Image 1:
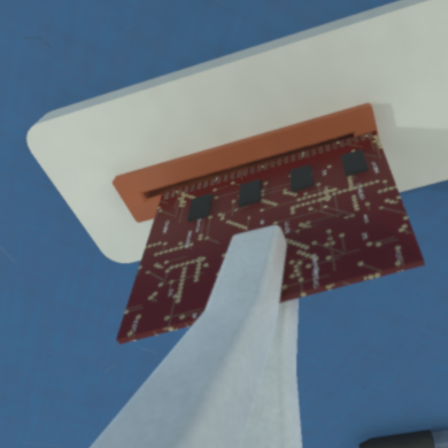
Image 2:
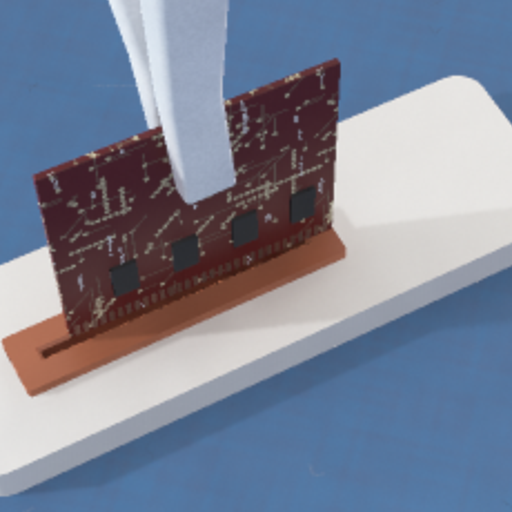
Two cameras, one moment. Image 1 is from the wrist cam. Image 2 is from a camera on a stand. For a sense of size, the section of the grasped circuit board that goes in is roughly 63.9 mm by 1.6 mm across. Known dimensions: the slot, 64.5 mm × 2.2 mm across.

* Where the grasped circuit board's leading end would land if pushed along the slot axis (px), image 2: (203, 282)
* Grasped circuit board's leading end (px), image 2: (202, 279)
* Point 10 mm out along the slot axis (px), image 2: (171, 267)

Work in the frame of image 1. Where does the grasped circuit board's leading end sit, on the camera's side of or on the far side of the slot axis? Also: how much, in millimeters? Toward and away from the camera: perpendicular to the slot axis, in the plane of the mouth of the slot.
Camera's side, 3 mm

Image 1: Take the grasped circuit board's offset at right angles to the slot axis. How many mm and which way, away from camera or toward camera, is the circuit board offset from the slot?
3 mm toward the camera.
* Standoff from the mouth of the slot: 1 mm

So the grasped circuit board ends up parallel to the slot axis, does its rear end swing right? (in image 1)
No

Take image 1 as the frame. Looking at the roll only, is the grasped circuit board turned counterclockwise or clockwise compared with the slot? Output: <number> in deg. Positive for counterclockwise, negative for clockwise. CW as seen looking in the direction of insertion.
0
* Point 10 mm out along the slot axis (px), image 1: (242, 185)
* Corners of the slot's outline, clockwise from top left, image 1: (144, 193), (351, 134), (353, 142), (147, 199)
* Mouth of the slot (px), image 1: (246, 168)
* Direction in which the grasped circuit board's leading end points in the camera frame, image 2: [-0.07, 0.44, 0.90]
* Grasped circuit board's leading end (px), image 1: (267, 164)
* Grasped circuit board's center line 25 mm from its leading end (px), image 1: (266, 214)

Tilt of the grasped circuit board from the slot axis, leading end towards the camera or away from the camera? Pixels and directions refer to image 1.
Towards

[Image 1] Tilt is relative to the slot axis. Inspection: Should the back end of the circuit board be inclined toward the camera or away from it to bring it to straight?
The back end should be inclined 2° toward the camera.
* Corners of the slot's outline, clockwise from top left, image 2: (42, 348), (301, 234), (305, 241), (46, 355)
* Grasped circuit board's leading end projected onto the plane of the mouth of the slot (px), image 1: (267, 163)
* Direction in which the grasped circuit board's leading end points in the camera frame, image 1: [-0.08, -0.65, 0.75]
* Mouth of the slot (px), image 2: (176, 293)
